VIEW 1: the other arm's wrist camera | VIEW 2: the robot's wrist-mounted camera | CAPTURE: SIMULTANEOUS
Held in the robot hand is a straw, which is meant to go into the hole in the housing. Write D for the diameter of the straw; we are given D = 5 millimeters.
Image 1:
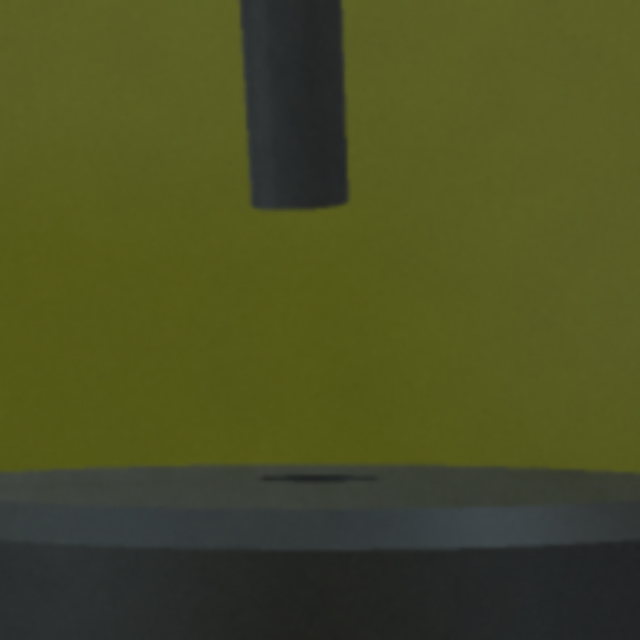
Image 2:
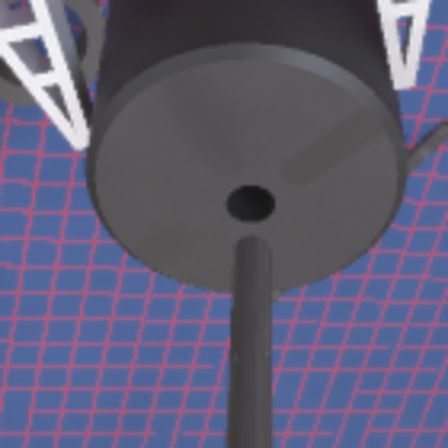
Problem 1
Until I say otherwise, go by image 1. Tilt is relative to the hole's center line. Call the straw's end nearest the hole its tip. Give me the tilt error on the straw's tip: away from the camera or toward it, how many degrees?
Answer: Away from the camera, 12°
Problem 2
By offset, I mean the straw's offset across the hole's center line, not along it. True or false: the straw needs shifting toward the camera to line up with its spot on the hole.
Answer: False
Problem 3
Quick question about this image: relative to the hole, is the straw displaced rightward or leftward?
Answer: It's displaced leftward.
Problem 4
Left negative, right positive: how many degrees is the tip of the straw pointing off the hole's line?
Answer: 3°
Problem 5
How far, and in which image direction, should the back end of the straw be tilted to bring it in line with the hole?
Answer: 3° to the right
